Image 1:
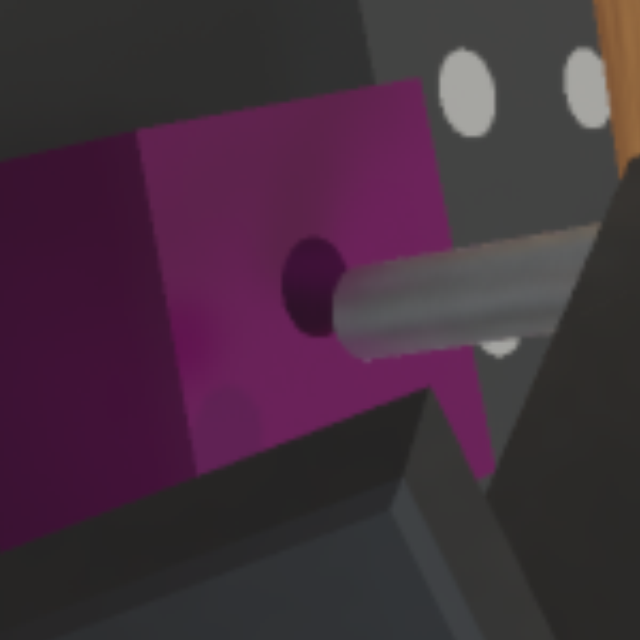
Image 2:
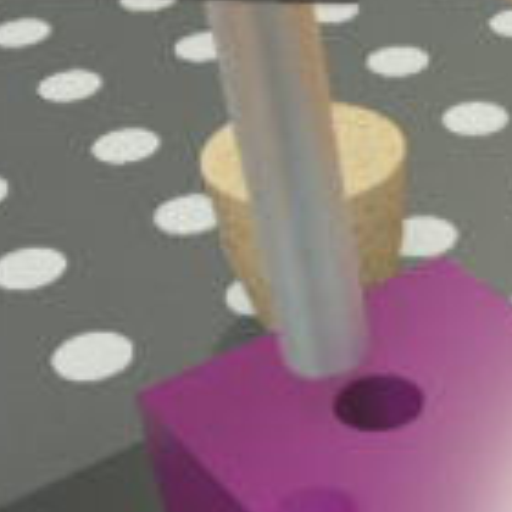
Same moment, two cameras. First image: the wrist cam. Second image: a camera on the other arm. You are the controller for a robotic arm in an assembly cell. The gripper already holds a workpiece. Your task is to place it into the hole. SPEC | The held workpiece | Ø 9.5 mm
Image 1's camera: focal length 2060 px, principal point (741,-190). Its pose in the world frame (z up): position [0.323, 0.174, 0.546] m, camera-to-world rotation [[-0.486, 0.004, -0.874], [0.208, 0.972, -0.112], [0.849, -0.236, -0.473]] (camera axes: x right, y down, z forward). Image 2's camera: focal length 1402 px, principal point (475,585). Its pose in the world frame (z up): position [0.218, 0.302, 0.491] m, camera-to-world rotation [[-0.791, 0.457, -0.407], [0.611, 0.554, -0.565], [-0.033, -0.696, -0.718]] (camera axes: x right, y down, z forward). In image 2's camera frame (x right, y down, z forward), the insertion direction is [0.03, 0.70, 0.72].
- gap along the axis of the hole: 12 mm
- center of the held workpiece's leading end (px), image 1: (358,313)
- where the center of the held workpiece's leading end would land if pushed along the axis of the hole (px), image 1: (273,326)
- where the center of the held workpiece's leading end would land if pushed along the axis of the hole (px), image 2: (338,440)
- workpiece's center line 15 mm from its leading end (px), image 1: (468,295)
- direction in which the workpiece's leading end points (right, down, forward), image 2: [0.07, 0.68, 0.73]
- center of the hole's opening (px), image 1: (316,286)
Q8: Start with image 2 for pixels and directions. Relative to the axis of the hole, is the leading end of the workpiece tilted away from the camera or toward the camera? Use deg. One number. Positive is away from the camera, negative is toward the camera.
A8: +1
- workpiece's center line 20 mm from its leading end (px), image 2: (296,193)
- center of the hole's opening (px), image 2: (378,402)
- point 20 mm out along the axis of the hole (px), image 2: (363,255)
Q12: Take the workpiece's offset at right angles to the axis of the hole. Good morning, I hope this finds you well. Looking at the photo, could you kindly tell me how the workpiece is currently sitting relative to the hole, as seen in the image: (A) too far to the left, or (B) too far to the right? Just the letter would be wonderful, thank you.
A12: A
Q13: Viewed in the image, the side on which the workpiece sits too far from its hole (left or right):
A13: Left
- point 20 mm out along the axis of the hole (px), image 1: (460,262)
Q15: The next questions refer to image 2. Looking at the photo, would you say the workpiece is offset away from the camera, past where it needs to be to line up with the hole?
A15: No
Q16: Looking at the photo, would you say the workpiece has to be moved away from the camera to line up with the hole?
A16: Yes
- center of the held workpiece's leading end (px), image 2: (327,356)
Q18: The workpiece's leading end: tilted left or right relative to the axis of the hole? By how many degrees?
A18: 3 degrees right
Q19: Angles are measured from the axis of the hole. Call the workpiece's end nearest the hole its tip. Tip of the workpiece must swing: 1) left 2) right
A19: 1
